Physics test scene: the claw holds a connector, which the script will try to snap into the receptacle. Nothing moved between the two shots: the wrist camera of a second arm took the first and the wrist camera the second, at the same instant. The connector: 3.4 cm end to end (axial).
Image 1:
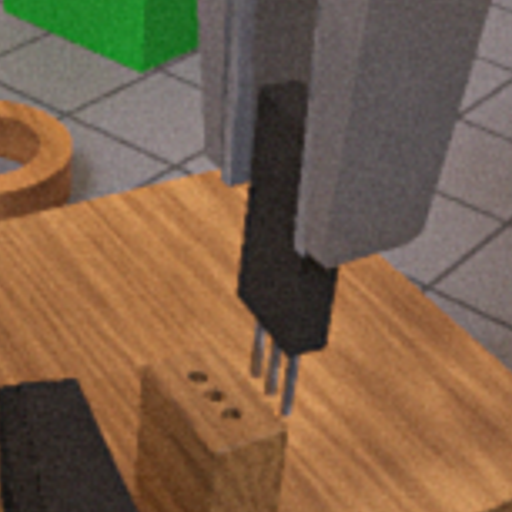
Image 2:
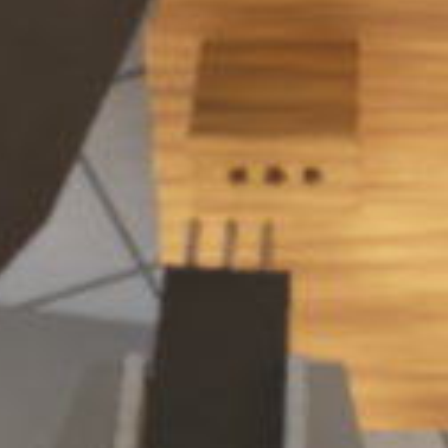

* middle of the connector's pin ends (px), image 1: (270, 393)
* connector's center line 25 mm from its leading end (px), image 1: (297, 190)
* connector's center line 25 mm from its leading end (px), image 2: (218, 405)
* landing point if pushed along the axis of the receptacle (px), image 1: (268, 405)
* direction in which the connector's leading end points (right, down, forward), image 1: [-0.04, 0.86, 0.51]
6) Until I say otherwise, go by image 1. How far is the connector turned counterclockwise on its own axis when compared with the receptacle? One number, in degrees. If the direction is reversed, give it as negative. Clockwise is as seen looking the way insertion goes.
-4.4
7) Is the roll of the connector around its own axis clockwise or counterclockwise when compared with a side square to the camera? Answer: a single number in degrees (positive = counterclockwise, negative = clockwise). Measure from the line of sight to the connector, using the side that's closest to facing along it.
32.6
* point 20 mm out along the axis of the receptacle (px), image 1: (229, 238)
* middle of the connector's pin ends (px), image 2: (231, 224)
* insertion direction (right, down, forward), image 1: [-0.02, 0.86, 0.52]
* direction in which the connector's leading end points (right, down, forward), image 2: [0.00, -0.64, 0.77]
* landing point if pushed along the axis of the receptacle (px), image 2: (232, 213)
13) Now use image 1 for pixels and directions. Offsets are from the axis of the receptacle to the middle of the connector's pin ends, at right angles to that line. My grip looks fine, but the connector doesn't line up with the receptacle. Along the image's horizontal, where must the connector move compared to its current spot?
To the left of it.
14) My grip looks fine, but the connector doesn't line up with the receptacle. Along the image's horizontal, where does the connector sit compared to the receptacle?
To the right of it.
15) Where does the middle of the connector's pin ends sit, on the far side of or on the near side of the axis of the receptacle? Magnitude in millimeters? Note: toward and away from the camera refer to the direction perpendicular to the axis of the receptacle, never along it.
near side, 1.0 mm
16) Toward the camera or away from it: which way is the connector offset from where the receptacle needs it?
Toward
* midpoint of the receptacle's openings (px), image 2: (275, 176)
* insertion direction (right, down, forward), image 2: [0.00, -0.63, 0.78]
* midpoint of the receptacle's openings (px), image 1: (214, 394)
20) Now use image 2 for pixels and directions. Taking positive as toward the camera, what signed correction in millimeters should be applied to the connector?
+4.6 mm
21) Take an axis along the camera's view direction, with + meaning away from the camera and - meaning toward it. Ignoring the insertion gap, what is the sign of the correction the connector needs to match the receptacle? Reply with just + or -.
-
